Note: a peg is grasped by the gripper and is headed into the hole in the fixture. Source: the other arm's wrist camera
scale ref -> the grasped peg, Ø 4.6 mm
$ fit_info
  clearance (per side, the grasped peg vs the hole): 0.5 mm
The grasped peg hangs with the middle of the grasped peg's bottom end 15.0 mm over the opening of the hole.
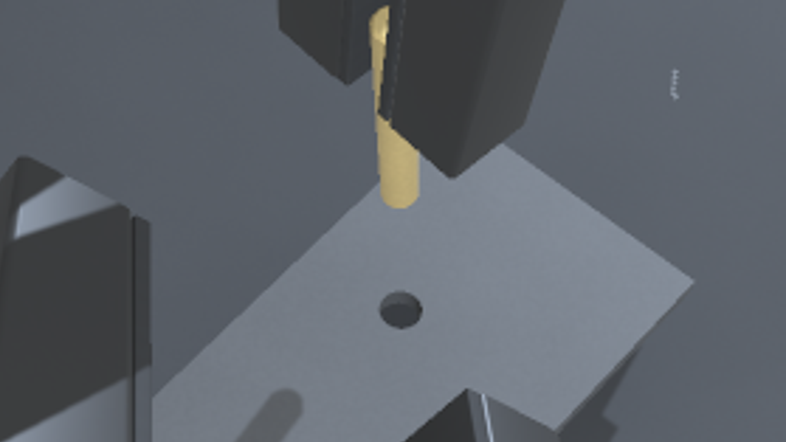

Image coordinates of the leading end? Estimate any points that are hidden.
(399, 193)

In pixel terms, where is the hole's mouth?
(400, 310)

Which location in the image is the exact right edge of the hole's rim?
(422, 312)

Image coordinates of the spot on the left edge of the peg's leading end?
(384, 192)

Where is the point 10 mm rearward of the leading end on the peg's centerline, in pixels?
(397, 150)

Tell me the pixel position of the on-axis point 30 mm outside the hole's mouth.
(420, 172)

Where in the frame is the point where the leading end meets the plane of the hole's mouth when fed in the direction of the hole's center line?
(391, 260)

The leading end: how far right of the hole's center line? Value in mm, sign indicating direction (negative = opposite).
-2

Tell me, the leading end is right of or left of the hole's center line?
Left

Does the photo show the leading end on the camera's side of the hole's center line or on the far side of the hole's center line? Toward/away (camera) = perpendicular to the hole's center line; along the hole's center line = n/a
Far side

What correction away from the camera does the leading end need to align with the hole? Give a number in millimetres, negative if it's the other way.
-7

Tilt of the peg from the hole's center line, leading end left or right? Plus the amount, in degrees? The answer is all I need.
5° right

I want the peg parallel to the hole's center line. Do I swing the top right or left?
Right

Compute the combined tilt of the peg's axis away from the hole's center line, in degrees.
7
